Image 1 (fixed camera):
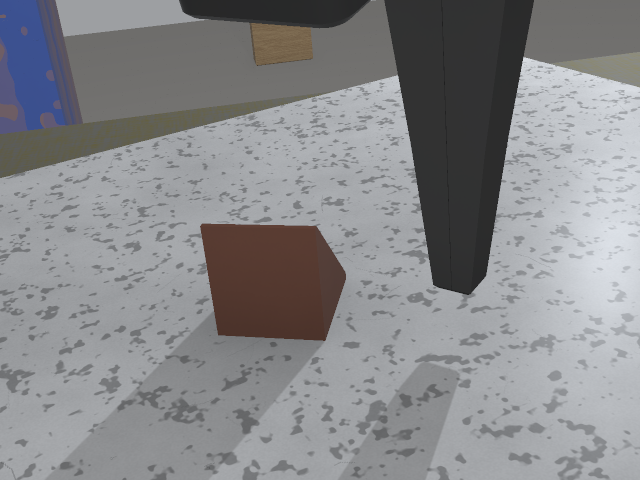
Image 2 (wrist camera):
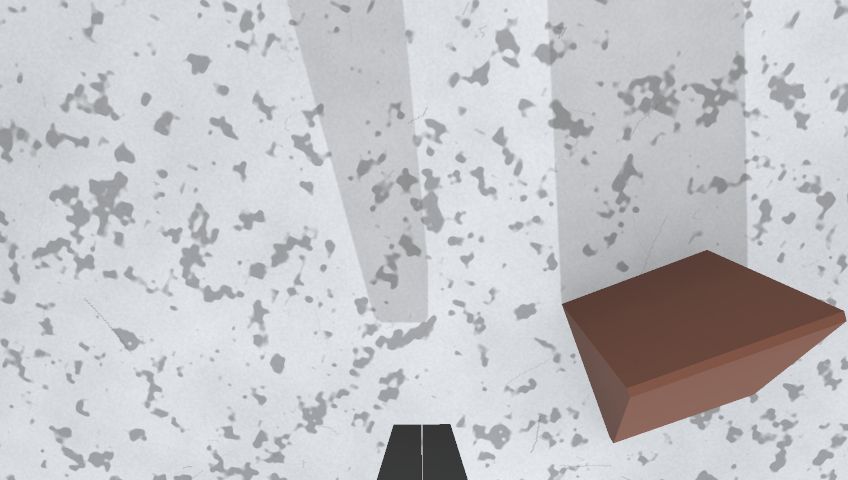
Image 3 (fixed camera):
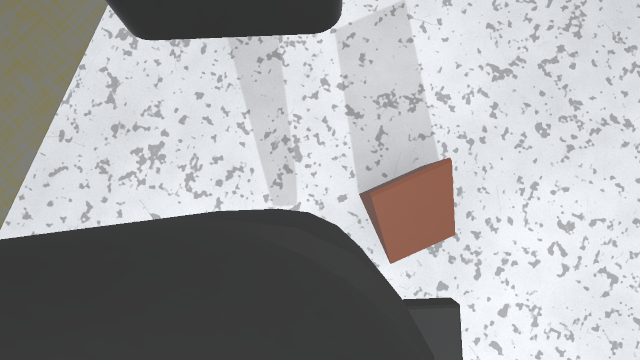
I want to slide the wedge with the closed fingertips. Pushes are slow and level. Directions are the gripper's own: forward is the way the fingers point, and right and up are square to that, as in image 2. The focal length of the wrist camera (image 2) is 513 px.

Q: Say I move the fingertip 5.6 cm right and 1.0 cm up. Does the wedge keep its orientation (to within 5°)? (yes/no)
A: no

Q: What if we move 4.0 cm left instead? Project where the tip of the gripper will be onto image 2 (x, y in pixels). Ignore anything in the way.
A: (256, 445)
